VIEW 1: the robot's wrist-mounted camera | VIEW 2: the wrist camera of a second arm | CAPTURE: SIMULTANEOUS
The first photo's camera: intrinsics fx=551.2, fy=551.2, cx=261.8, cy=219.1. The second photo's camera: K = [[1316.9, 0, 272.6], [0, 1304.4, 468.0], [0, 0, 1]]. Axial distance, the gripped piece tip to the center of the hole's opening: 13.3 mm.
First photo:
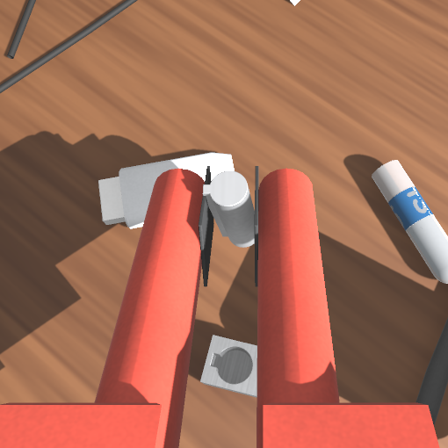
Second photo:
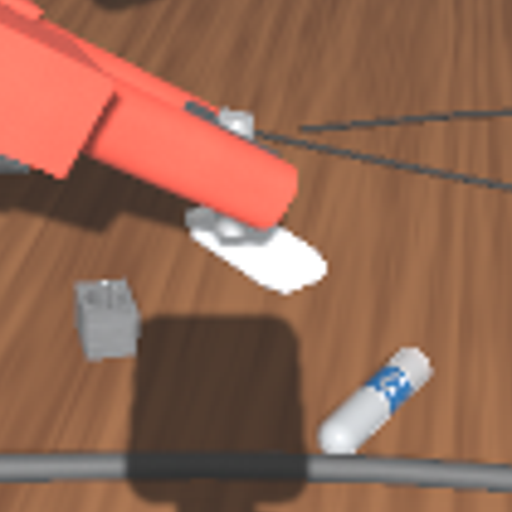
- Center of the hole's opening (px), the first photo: [234, 364]
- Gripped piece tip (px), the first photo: [243, 232]
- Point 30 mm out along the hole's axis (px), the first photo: [227, 352]
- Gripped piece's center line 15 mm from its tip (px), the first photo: [236, 211]
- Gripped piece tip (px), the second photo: [231, 229]
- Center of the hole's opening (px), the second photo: [105, 297]
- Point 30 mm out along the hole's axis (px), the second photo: [105, 189]
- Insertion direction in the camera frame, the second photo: [-0.08, 0.76, 0.65]
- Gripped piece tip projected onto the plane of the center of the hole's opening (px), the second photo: [228, 274]
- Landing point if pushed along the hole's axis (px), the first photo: [245, 246]
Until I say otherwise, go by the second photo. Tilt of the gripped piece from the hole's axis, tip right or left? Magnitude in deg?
1 degree right
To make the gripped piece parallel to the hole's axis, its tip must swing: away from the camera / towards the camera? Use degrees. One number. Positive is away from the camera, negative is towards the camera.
5
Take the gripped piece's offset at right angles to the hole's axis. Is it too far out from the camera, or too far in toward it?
Too far out from the camera, 13.1 mm.
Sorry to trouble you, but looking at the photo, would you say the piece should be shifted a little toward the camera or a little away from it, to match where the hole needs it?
toward
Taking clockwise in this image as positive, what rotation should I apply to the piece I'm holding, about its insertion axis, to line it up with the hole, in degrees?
+14°
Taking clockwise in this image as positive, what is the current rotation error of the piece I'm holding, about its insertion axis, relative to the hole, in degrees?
-14°
